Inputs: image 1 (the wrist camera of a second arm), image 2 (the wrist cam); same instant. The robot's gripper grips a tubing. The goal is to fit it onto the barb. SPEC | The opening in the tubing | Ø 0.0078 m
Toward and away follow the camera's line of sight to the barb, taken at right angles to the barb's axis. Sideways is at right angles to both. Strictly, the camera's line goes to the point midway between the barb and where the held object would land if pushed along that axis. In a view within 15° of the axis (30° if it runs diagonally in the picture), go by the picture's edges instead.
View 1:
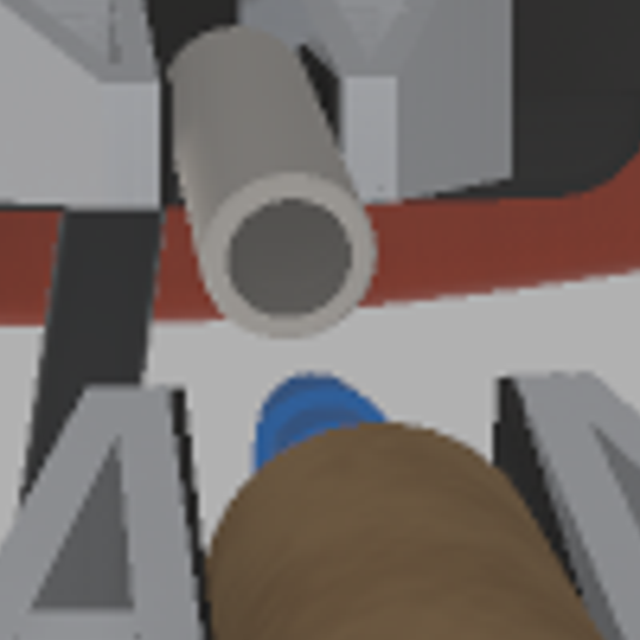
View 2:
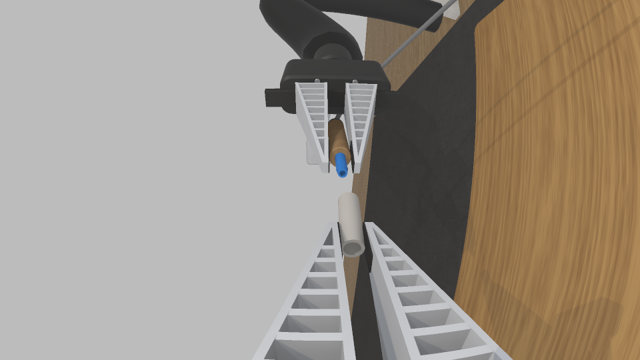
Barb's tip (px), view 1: (312, 425)
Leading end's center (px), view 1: (289, 258)
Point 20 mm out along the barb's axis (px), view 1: (278, 335)
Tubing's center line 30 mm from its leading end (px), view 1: (242, 118)
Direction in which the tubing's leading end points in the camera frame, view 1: [0.02, 0.23, -0.97]
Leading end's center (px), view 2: (348, 200)
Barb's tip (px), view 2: (342, 173)
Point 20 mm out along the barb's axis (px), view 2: (344, 188)
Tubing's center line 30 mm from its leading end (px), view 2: (351, 240)
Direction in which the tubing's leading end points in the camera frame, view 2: [0.03, -0.54, 0.84]
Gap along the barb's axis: 28 mm
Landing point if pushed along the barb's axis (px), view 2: (344, 177)
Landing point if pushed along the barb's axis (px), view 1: (340, 373)
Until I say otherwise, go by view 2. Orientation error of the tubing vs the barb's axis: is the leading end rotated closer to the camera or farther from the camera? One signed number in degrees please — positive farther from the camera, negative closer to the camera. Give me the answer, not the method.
-7
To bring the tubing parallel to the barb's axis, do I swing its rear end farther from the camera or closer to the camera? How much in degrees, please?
Closer, 7°
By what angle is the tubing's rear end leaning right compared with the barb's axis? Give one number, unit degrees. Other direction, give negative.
-2
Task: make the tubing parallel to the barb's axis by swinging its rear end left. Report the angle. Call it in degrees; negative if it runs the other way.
-2
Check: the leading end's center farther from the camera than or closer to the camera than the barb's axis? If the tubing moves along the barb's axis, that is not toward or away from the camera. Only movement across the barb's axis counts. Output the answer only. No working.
Farther
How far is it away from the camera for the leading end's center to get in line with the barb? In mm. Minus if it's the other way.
-3
